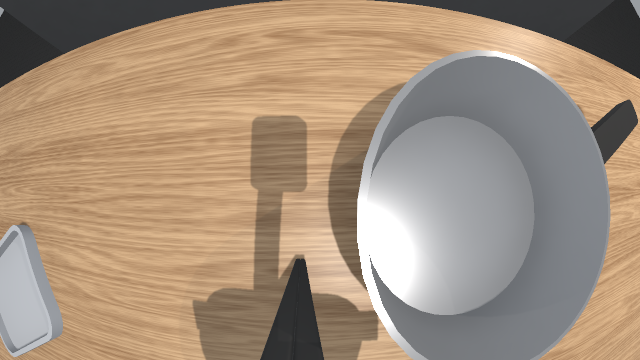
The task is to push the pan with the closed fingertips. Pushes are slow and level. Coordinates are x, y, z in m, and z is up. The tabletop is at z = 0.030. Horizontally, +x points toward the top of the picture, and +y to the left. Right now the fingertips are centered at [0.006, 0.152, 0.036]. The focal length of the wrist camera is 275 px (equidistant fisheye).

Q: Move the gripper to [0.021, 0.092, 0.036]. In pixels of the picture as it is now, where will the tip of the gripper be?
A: [398, 234]

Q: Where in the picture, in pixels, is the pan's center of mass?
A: [486, 211]

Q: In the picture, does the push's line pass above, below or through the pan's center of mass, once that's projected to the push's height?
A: Through it

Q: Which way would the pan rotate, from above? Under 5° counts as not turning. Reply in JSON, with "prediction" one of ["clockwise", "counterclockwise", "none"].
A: {"prediction": "none"}
